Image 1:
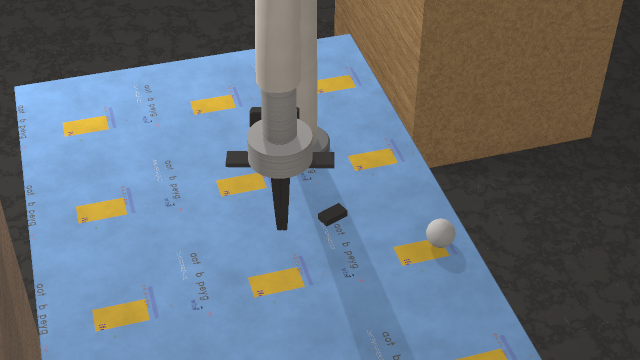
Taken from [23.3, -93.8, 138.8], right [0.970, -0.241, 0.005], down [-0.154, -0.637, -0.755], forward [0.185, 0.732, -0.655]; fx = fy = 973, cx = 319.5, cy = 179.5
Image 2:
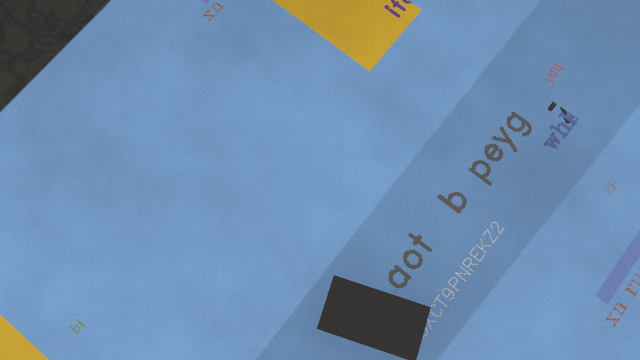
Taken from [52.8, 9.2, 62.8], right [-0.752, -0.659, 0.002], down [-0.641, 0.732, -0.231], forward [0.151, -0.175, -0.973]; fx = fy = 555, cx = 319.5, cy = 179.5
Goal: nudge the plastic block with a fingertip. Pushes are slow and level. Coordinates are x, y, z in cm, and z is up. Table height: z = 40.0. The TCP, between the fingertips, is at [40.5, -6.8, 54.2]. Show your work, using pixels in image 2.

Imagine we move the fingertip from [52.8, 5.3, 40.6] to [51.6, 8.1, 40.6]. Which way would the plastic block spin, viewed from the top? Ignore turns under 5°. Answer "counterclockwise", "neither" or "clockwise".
Center of mass: [372, 317]
Path: [382, 236] to [359, 310]
Looking along the push, its line passes 0.6 cm right of the center of mass.
Pushing on the right turns it counterclockwise.
Answer: counterclockwise
